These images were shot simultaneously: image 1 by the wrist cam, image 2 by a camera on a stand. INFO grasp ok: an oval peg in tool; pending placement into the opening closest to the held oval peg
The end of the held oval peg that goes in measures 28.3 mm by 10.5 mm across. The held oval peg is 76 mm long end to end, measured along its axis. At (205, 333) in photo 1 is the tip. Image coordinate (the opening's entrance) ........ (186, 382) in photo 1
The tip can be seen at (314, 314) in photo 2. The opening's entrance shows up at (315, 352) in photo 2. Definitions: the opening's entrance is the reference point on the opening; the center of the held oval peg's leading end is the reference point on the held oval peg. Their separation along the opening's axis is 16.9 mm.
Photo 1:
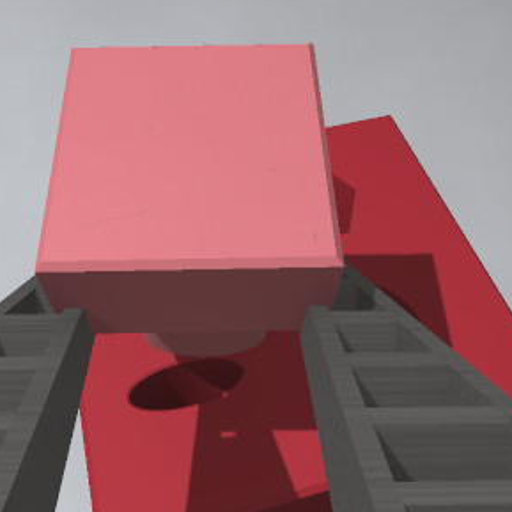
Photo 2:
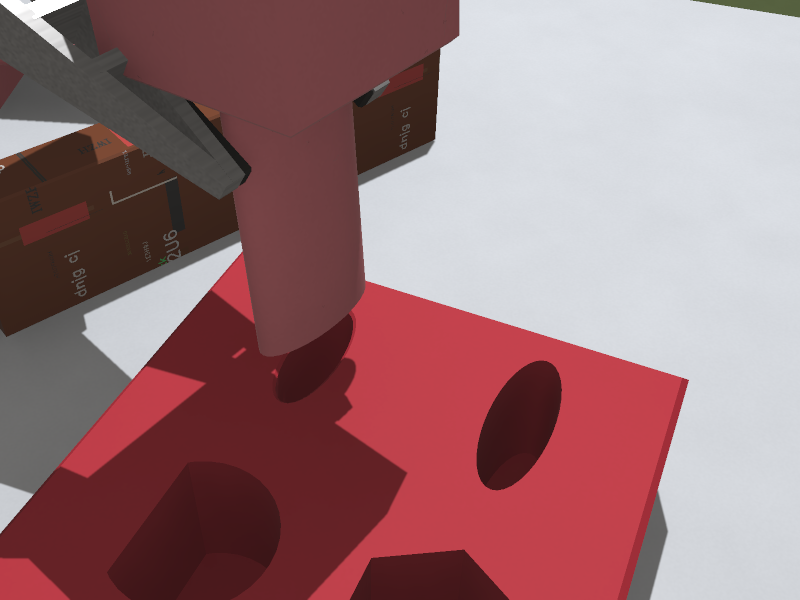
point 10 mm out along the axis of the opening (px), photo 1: (185, 365)
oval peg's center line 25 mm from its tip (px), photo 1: (201, 288)
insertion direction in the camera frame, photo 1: [-0.02, 0.70, 0.72]
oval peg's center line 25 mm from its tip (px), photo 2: (301, 204)
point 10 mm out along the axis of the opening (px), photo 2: (313, 318)
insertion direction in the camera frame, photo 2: [-0.02, 0.73, 0.68]
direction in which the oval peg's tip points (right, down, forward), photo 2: [0.04, 0.78, 0.62]
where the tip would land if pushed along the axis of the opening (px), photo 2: (317, 375)
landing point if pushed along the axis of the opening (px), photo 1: (205, 365)
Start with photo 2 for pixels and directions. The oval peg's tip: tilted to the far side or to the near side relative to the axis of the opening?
near side
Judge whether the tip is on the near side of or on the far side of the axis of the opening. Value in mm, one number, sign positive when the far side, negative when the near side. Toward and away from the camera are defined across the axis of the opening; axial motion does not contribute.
-6.3
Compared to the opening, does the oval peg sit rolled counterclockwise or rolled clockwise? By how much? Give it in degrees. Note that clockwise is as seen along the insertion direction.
14° clockwise
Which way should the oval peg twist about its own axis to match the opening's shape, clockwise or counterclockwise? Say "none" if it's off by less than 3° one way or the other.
counterclockwise
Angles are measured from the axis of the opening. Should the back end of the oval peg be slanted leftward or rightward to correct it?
It should be slanted rightward.
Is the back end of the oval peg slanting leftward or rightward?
It slants leftward.
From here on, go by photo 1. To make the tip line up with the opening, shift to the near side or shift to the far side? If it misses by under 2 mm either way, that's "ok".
near side
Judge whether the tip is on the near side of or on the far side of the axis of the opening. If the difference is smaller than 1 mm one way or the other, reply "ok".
far side
